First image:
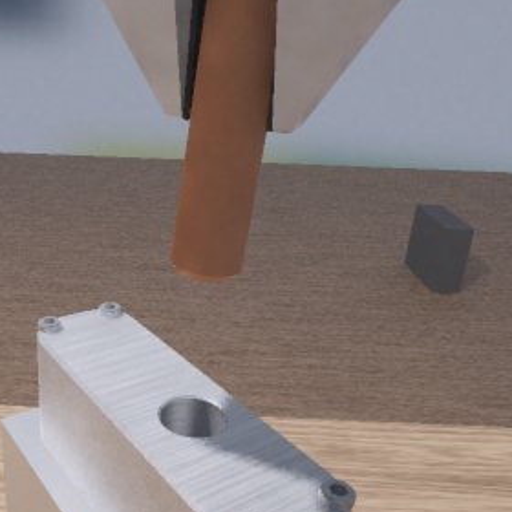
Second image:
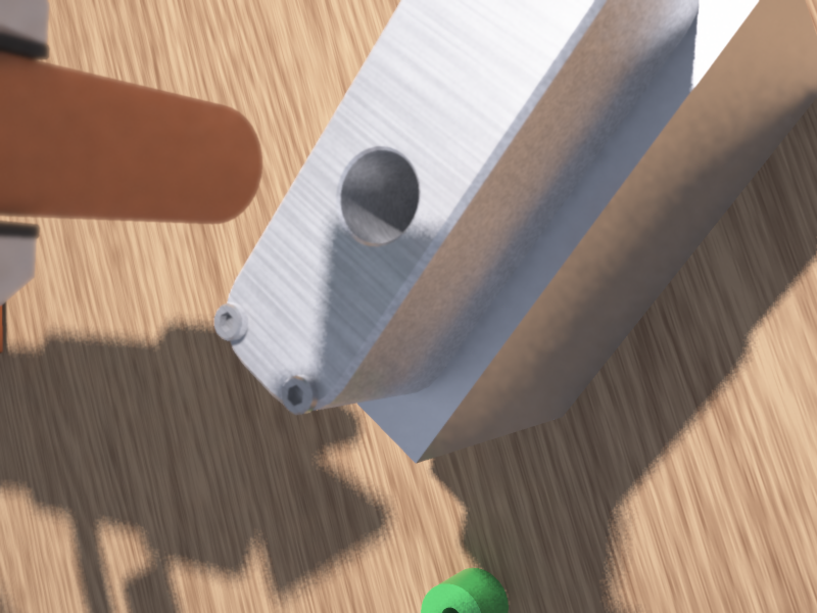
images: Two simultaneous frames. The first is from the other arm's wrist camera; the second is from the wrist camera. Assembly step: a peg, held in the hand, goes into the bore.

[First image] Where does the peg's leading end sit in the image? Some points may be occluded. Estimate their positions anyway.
(204, 272)
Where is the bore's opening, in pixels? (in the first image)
(193, 415)
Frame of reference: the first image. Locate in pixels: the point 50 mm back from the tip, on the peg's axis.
(244, 22)
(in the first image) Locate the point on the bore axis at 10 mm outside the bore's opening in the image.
(195, 379)
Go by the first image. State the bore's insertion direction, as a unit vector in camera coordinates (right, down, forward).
[-0.03, 0.92, 0.40]
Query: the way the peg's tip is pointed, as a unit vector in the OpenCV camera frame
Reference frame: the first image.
[-0.12, 0.93, 0.35]
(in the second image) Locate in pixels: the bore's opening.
(376, 196)
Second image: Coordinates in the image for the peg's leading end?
(223, 166)
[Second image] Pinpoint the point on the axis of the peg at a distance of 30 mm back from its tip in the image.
(31, 139)
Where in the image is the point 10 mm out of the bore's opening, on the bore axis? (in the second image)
(342, 189)
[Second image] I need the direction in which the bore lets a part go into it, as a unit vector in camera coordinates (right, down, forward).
[0.51, 0.00, 0.86]
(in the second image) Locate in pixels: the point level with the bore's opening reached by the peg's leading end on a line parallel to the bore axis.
(376, 197)
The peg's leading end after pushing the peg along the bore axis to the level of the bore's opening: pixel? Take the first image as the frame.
(193, 416)
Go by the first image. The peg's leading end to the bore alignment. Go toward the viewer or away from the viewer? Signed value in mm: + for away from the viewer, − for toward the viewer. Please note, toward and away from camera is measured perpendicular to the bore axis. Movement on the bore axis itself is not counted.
0
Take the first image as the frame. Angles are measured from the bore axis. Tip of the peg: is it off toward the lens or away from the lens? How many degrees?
Toward the lens, 3°
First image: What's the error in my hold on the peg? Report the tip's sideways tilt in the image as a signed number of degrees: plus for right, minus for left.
-4°
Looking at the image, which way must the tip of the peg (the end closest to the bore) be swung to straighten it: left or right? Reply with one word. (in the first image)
right
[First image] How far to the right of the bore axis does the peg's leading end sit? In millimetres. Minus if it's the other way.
0
